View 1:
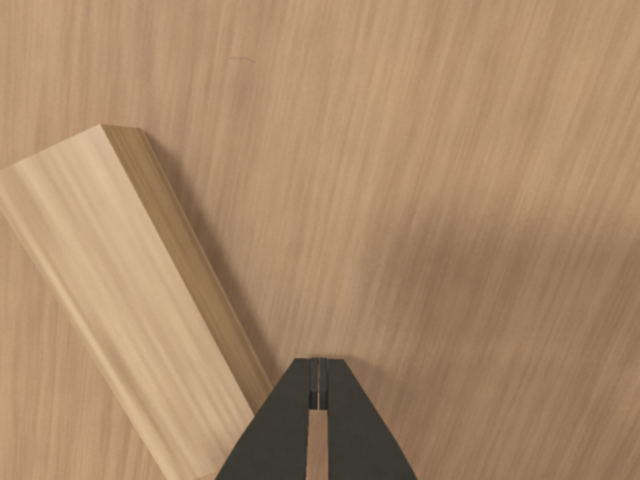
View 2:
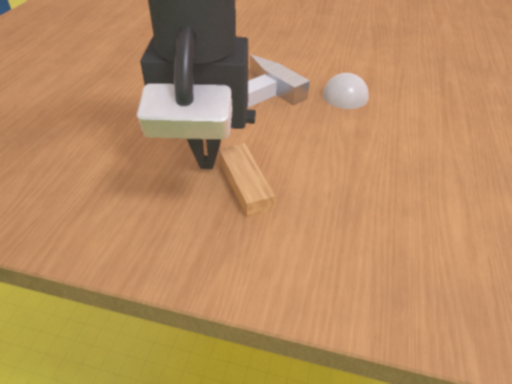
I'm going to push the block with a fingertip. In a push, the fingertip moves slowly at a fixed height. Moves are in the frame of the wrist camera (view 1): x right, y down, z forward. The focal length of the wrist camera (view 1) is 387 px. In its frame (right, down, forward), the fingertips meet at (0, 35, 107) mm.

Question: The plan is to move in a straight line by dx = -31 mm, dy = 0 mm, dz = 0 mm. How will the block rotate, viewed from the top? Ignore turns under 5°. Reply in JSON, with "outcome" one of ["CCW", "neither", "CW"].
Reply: {"outcome": "CW"}
